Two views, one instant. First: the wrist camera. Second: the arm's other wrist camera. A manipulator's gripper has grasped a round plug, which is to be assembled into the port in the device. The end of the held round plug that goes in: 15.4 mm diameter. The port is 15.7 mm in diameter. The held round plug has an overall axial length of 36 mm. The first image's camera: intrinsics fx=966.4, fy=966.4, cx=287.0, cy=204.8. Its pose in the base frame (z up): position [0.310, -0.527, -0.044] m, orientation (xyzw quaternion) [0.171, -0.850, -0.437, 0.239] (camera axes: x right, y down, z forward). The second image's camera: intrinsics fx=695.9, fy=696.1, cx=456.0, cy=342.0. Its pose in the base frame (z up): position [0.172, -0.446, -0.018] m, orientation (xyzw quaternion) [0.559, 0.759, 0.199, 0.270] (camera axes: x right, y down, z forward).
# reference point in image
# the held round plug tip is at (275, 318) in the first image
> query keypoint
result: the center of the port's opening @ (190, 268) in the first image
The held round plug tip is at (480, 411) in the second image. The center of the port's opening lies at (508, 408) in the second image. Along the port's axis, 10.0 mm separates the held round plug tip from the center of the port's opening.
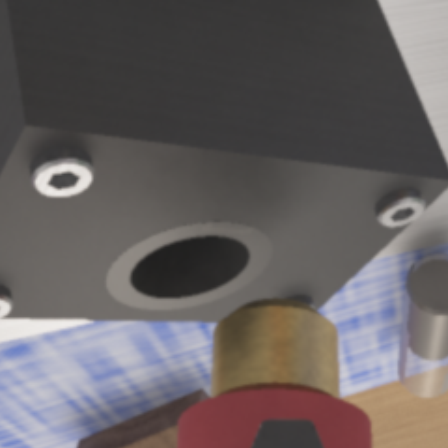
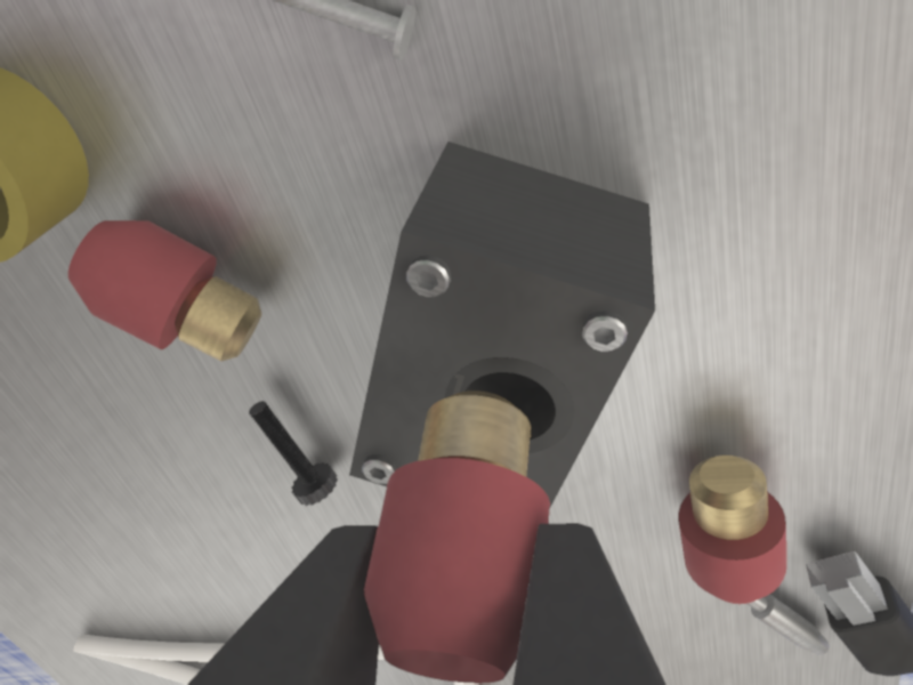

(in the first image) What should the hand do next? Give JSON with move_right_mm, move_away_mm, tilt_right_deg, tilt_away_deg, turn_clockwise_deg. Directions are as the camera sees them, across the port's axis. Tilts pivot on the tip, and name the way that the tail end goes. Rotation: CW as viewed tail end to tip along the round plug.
{"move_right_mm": -8.8, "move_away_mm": 0.1, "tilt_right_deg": 15, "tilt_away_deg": 3, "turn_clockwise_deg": 0}
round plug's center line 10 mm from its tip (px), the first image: (275, 394)
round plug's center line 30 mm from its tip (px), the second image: (451, 617)
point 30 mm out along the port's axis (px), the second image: (478, 561)
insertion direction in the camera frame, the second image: [0.19, -0.60, 0.77]
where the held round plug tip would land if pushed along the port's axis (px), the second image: (490, 368)
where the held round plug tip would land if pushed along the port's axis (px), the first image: (256, 250)

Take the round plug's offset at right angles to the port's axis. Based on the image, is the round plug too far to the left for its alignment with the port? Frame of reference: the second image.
Yes

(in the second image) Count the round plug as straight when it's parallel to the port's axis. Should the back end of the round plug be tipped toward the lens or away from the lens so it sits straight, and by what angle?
Toward the lens, 14°

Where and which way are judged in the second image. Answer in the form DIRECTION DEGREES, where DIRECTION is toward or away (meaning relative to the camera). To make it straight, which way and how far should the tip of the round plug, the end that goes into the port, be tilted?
away 14
